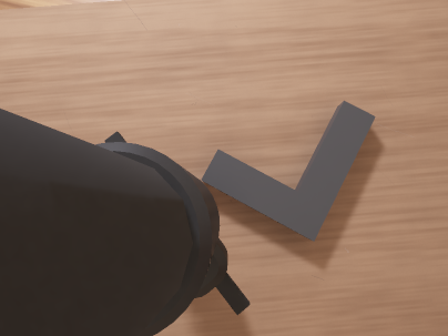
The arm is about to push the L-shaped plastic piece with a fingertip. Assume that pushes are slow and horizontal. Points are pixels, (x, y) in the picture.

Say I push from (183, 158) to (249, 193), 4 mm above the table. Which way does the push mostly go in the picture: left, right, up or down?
right

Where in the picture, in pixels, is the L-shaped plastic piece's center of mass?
(296, 176)

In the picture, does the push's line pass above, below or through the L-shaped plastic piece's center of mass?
Below it

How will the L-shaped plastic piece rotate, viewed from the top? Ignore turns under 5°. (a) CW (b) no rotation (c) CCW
c
